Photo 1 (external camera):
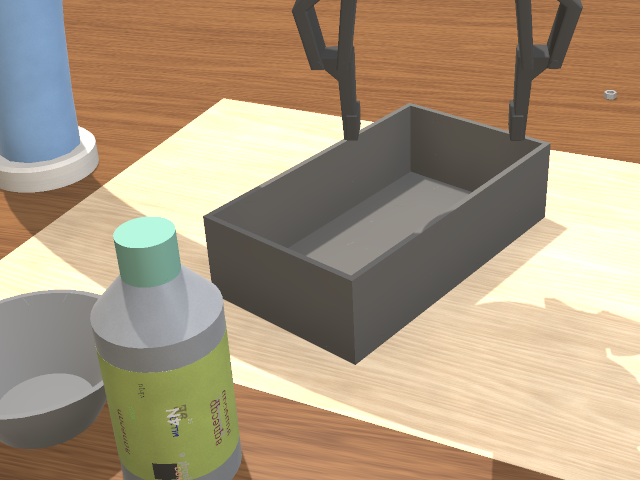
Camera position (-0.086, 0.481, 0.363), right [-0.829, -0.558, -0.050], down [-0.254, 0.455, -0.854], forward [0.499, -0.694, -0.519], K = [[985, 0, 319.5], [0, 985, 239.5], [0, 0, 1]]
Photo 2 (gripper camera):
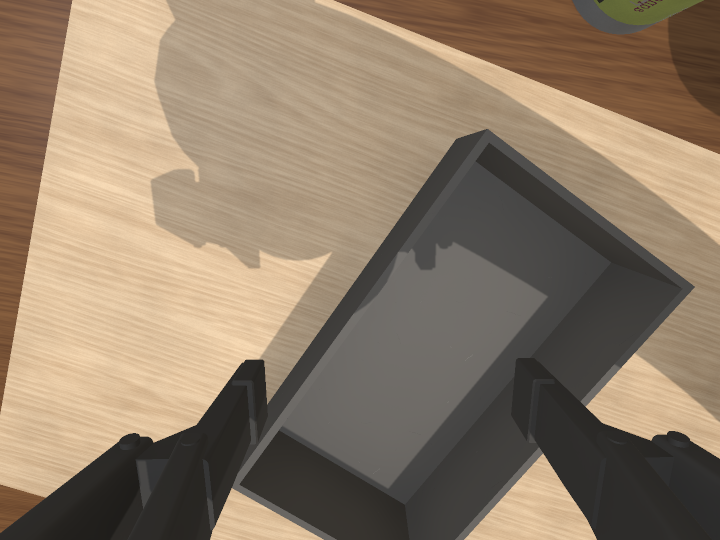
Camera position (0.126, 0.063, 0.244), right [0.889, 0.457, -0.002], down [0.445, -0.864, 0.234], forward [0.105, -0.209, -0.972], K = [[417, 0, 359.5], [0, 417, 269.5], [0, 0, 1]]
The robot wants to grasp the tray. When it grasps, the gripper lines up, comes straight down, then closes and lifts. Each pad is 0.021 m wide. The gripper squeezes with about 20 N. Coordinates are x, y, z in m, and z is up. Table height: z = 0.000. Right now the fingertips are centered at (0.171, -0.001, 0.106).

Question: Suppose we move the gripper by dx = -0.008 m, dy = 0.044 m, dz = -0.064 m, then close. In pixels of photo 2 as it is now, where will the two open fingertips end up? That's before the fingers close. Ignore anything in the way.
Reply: (317, 242) and (501, 241)

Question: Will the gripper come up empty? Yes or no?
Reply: No

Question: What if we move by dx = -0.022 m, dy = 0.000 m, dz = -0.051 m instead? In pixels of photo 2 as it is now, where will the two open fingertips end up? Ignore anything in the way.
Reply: (247, 314) and (435, 313)

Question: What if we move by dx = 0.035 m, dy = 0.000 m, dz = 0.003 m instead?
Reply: (350, 431) and (596, 430)

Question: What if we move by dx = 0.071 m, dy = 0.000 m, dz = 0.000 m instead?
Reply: (435, 465) and (670, 464)

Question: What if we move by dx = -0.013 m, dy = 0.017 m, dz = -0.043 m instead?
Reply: (276, 297) and (475, 296)

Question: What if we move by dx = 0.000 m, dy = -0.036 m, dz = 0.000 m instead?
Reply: (228, 463) and (463, 462)

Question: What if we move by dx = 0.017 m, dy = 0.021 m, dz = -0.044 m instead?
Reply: (340, 319) and (535, 318)

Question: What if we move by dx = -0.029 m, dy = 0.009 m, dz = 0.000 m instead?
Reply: (203, 334) and (458, 332)

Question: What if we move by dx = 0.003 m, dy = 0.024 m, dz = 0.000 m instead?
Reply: (301, 337) and (555, 336)
